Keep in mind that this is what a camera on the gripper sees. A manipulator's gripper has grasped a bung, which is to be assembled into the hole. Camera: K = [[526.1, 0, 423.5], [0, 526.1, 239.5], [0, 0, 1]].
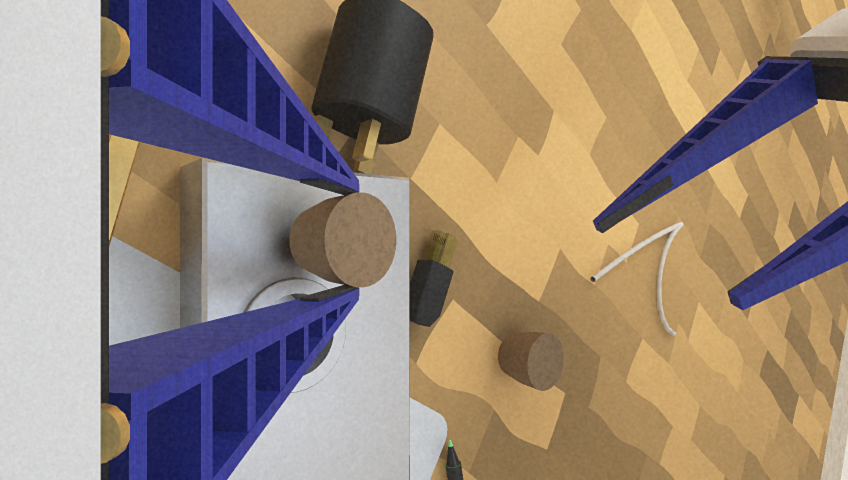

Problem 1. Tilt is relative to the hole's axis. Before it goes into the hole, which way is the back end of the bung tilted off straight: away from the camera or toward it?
The back end is tilted 9° away from the camera.
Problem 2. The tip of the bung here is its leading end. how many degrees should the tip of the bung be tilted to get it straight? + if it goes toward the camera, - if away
-9°
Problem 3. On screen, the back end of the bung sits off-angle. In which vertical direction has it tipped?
Up
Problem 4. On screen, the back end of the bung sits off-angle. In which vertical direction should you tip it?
Down
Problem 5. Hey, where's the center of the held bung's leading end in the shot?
(317, 240)
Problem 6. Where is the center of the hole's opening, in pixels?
(296, 335)
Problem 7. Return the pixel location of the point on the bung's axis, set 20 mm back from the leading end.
(356, 239)
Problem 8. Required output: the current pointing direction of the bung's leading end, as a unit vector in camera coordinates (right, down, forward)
[-0.74, 0.00, 0.67]
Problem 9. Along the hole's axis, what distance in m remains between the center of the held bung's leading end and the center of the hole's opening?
0.0035 m
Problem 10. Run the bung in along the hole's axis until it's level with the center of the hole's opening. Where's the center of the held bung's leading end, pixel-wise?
(312, 240)
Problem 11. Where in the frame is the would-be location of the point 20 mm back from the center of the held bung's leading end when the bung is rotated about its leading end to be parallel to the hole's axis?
(348, 239)
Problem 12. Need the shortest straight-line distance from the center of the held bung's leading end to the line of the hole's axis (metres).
0.0322 m
